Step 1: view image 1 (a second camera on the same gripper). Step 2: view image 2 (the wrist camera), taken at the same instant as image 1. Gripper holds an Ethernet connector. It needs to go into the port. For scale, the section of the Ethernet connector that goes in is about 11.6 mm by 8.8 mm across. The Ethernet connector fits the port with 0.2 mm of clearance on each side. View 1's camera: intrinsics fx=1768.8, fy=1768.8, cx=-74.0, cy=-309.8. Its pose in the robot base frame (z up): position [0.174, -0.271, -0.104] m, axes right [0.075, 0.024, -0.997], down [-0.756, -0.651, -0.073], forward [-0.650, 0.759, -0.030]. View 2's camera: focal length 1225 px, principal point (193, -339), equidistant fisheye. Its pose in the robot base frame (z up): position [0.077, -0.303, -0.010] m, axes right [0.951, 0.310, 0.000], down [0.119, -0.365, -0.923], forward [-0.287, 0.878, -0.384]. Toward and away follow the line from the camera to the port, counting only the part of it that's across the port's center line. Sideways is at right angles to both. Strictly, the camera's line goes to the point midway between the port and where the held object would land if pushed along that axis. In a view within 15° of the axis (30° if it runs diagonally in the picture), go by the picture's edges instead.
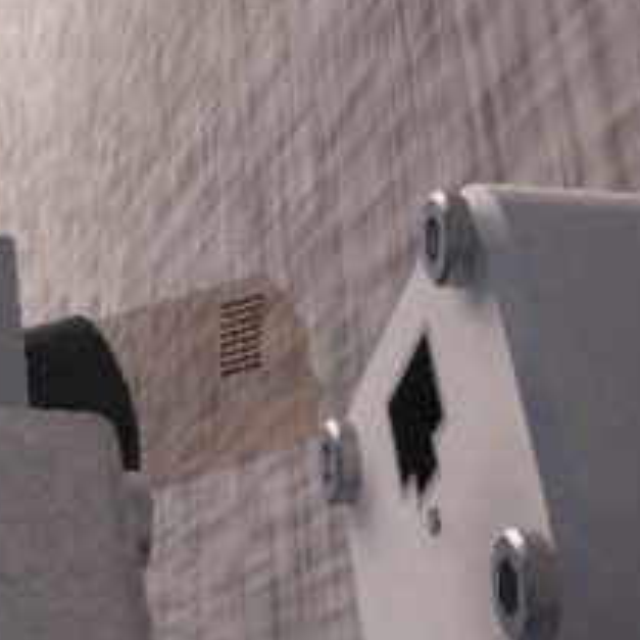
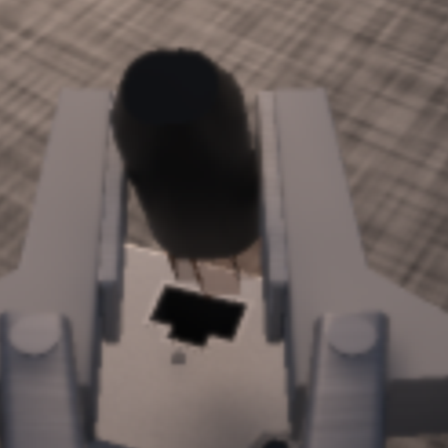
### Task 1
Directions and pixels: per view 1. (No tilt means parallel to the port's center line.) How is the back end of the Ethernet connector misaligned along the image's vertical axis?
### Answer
Tilted down
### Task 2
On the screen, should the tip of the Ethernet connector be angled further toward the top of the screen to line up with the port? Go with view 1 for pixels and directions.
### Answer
No
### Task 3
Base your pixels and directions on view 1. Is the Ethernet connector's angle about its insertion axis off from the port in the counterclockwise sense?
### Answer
Yes.
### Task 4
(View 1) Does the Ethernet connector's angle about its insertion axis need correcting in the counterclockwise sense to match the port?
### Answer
No.
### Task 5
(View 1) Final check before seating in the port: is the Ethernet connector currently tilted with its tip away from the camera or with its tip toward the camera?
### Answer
It is tilted with its tip 8° away from the camera.
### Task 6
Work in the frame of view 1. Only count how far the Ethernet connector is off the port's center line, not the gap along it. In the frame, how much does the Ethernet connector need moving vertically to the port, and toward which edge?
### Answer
3.3 mm, toward the bottom edge
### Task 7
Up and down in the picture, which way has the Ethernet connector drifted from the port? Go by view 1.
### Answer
Up
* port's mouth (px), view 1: (414, 410)
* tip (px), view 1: (286, 357)
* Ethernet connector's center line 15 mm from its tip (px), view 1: (108, 409)
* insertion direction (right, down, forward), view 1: [1.00, 0.07, 0.03]
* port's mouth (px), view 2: (198, 312)
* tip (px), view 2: (221, 258)
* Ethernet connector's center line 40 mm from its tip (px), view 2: (180, 123)
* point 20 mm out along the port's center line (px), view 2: (199, 220)
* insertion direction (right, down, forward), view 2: [0.00, 0.92, 0.38]
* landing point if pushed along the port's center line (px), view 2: (219, 303)
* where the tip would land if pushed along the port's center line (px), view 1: (416, 365)
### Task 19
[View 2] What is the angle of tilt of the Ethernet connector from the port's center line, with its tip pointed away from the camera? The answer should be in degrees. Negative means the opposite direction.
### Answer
+18
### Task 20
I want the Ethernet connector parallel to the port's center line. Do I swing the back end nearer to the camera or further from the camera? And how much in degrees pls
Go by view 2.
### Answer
further, 18 deg
